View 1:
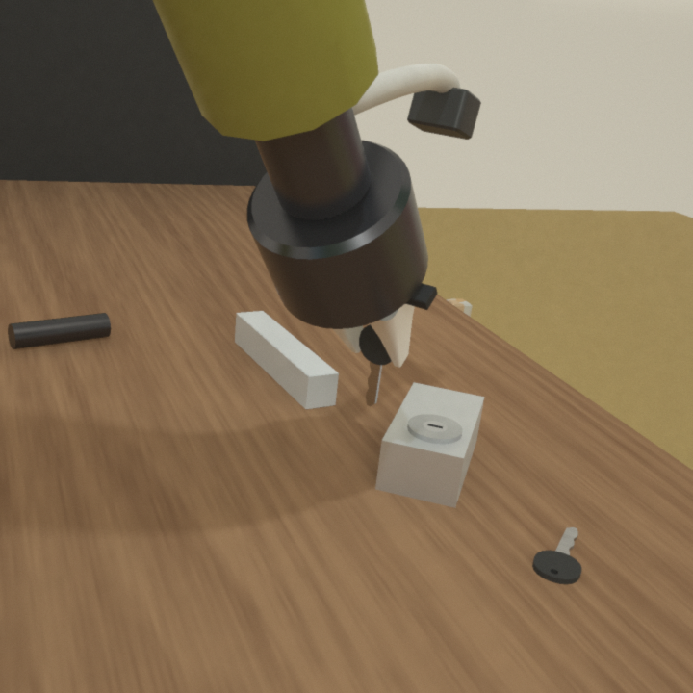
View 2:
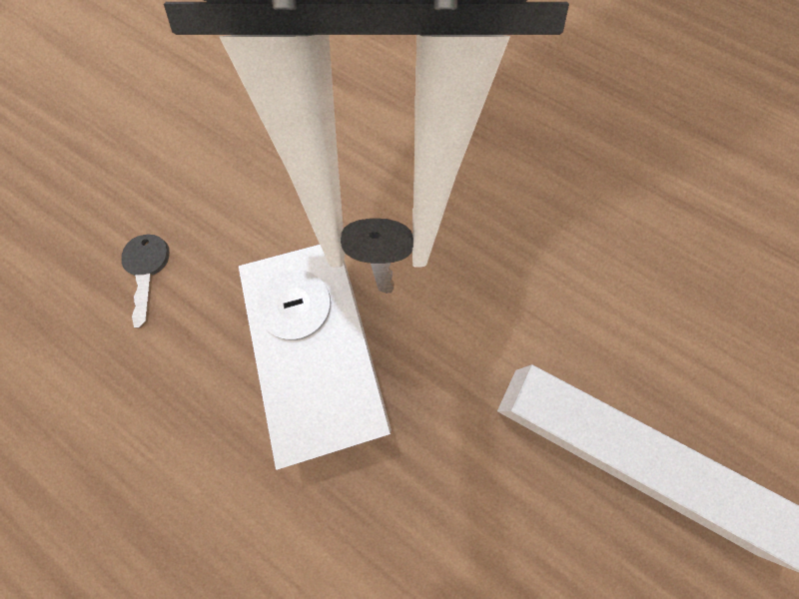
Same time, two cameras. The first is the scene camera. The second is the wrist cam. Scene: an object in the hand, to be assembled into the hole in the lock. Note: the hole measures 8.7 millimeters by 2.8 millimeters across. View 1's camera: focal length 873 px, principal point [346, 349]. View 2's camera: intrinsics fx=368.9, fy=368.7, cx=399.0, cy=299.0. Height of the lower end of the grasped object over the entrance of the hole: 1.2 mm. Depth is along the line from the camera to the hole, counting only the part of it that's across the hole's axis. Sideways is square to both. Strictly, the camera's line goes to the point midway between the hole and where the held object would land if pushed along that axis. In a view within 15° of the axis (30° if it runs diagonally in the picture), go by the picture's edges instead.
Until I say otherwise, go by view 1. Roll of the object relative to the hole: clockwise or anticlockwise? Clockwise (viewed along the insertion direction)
clockwise
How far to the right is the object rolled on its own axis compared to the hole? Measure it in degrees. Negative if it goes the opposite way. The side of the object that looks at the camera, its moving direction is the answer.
-17
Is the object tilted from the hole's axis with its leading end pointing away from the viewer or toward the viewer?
away
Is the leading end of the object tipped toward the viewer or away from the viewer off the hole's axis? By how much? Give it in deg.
6 degrees away
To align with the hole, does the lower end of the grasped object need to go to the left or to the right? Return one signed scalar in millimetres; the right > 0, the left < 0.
39.2
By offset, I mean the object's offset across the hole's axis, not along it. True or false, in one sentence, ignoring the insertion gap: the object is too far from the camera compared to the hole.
True, it is too far from the camera.
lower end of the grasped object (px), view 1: [369, 405]
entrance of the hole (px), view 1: [435, 426]
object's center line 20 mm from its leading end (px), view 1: [373, 375]
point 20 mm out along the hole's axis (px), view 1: [440, 394]
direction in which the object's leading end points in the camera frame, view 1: [-0.11, 0.88, 0.46]
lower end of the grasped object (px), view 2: [388, 291]
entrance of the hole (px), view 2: [293, 303]
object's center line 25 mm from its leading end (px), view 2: [382, 264]
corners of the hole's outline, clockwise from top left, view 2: [282, 303], [302, 297], [303, 303], [284, 309]
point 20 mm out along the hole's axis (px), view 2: [278, 288]
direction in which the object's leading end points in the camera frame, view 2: [0.06, 0.37, 0.93]
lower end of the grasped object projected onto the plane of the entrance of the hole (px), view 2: [388, 291]
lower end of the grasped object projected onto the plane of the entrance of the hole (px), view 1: [369, 407]
